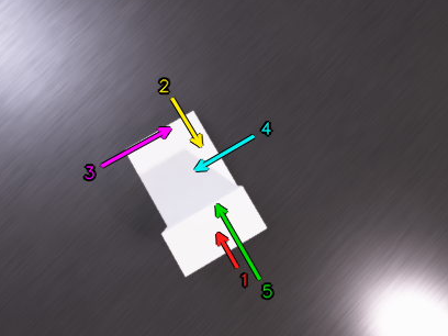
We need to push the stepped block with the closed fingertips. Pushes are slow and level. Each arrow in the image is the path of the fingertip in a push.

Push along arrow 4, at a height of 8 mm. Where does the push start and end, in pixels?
From (252, 136) to (196, 169)

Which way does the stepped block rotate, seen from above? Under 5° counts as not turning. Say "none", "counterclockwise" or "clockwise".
counterclockwise
